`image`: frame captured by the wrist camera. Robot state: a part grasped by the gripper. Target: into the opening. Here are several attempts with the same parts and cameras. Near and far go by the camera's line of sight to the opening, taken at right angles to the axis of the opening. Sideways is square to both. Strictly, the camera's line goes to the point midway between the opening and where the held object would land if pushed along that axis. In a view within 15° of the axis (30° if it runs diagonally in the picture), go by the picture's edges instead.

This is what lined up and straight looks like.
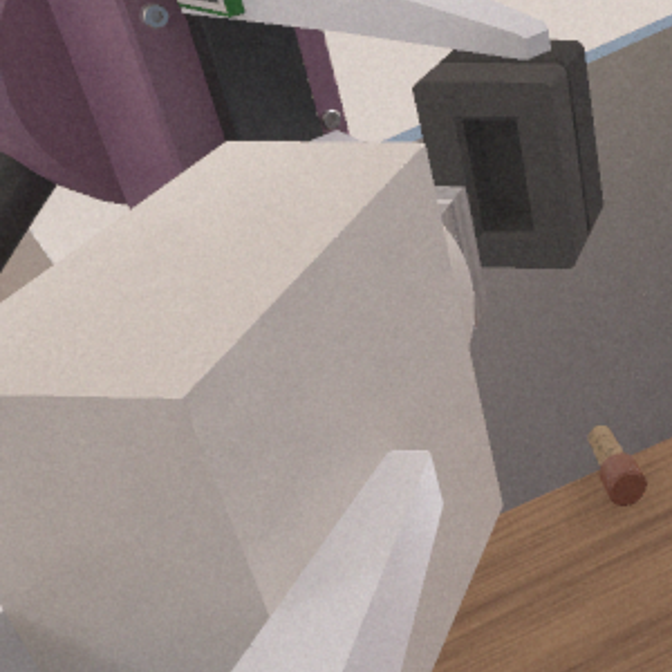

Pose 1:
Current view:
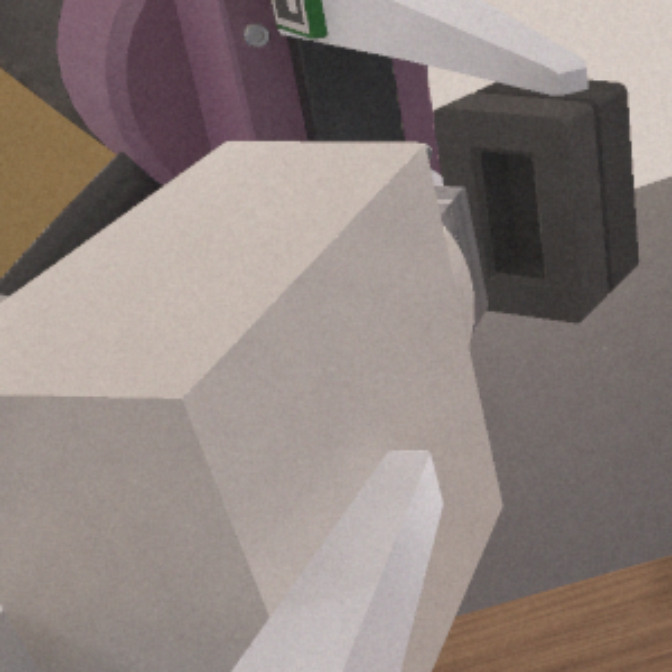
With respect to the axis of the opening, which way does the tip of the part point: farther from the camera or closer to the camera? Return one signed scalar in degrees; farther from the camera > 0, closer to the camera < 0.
+7
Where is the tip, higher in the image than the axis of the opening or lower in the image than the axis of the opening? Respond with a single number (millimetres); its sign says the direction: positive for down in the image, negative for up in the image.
-1.8
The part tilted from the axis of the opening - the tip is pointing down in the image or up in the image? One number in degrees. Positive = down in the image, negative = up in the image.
-12
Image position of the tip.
(450, 245)
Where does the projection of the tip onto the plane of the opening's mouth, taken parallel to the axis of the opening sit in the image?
(492, 216)

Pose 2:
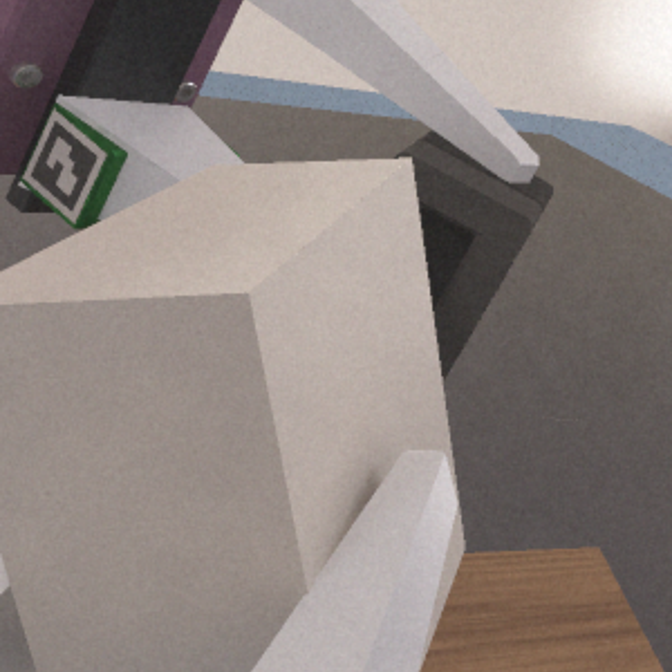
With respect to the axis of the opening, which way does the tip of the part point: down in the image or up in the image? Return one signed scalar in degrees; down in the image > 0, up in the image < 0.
-1
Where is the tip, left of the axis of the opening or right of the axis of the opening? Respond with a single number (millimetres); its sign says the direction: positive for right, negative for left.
-0.8
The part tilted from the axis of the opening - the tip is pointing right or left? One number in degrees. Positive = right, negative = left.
-1
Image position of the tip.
(403, 300)
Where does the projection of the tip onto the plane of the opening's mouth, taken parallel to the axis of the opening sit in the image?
(412, 289)

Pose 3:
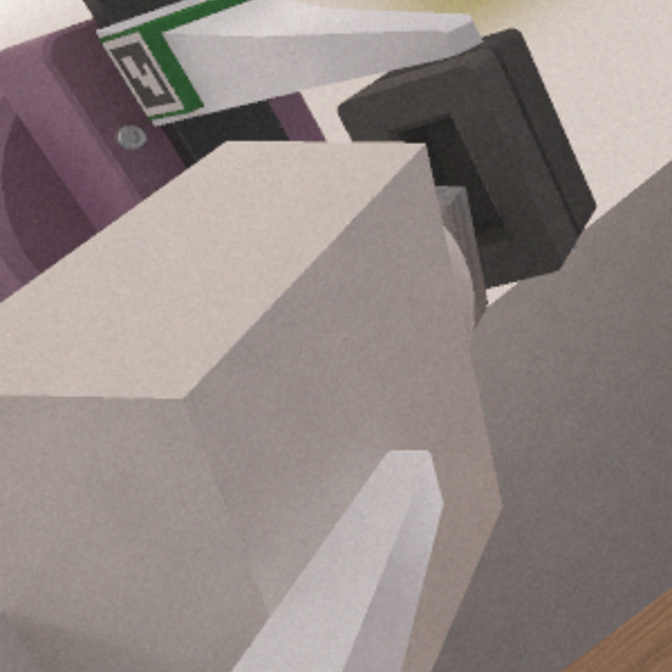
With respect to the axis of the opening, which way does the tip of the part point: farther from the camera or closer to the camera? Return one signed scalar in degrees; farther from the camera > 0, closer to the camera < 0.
-2
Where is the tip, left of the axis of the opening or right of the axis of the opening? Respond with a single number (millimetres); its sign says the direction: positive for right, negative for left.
+5.1
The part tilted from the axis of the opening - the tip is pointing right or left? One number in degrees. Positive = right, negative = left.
-3
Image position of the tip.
(450, 245)
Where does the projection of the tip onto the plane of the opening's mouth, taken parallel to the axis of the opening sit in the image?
(468, 224)

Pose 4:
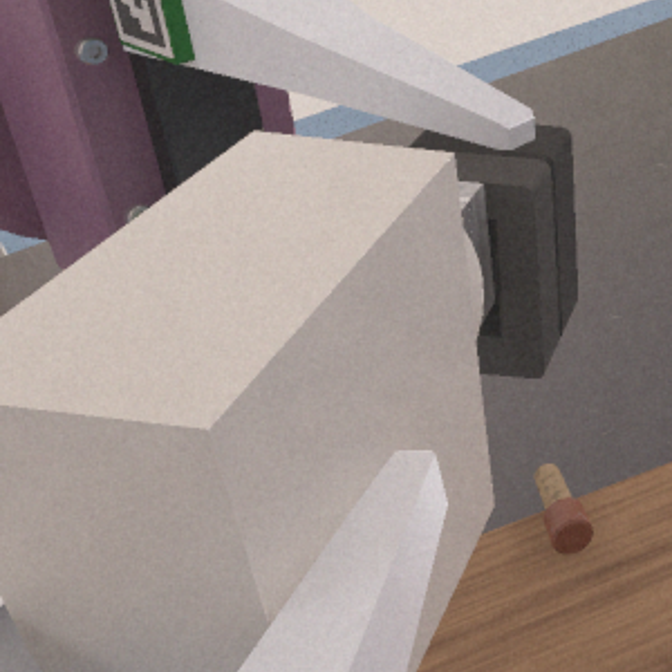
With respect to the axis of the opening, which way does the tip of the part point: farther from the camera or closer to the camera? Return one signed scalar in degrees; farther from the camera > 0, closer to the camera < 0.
-2
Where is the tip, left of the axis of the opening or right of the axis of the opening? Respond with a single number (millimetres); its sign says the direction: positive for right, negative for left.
-3.9
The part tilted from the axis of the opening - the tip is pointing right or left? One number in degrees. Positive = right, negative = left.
+1
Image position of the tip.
(462, 238)
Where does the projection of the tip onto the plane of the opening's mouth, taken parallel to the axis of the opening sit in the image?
(463, 237)

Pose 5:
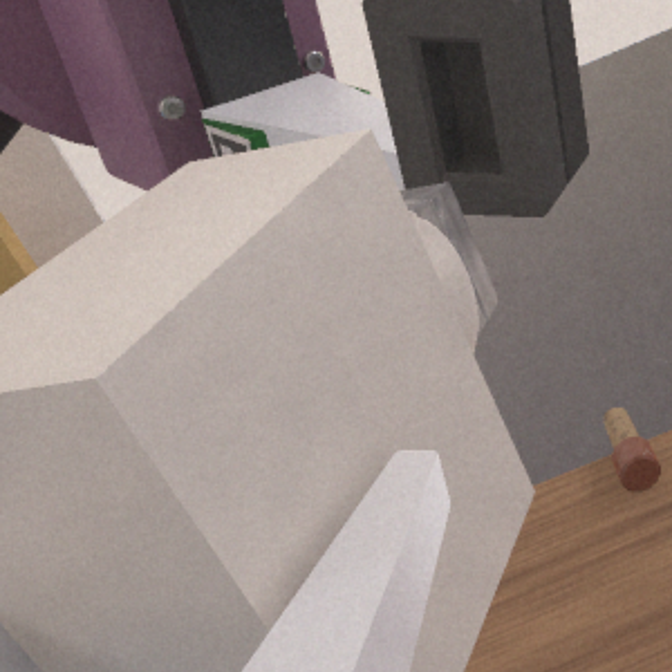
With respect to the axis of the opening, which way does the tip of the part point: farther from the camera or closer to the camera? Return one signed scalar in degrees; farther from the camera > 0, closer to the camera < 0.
+2
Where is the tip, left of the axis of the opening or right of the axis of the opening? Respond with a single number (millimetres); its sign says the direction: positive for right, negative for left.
+12.0
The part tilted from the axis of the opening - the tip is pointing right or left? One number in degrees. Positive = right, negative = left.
-2
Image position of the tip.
(448, 245)
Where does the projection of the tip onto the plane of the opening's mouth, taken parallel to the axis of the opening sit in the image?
(474, 214)

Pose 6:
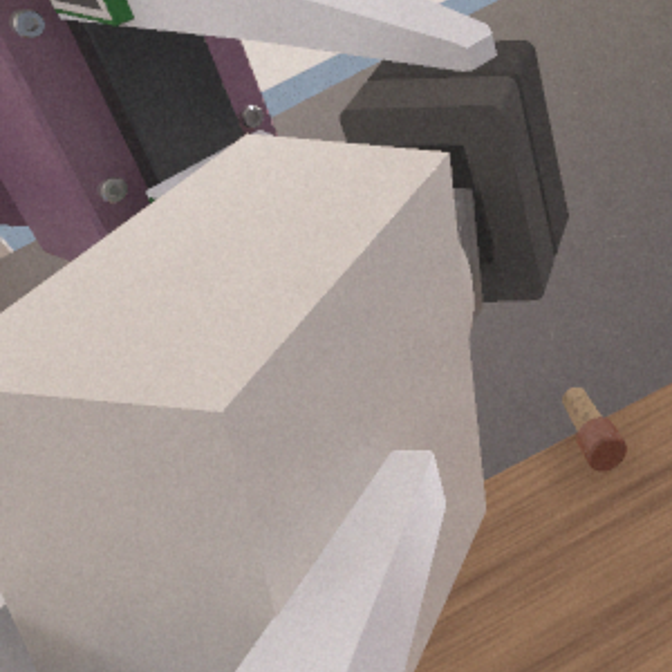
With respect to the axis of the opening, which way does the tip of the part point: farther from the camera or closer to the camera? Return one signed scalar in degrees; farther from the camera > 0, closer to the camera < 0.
+3
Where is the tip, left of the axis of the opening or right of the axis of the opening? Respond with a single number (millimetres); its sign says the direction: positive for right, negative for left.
+2.5
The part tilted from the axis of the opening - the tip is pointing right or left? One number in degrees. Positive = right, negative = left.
+6
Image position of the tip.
(450, 245)
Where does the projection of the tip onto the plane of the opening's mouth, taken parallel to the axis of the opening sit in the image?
(455, 234)
